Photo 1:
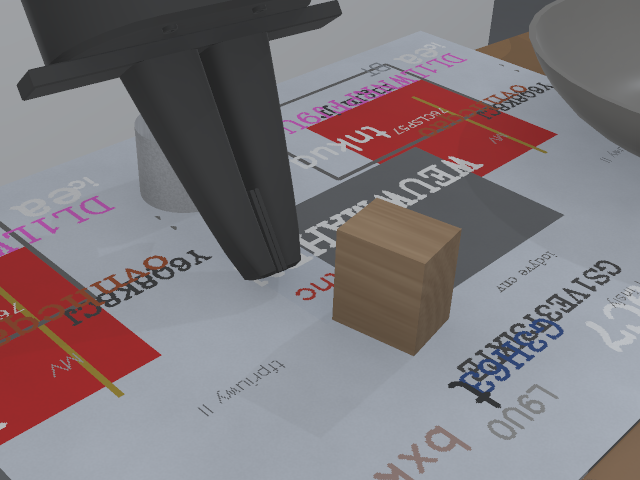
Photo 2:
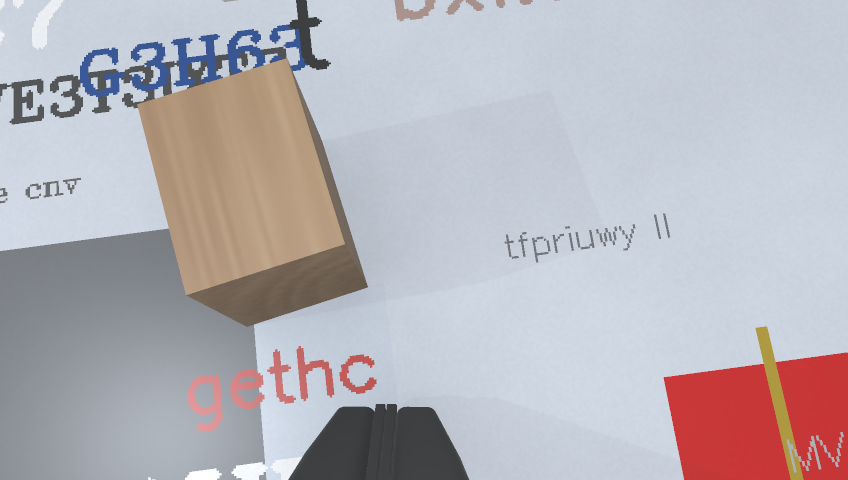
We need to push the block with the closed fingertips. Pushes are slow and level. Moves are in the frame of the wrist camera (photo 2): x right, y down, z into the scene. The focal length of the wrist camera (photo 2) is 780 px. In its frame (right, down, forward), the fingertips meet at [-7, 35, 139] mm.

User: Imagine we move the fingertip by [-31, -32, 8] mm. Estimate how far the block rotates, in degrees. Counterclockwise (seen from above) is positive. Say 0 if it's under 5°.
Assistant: -36
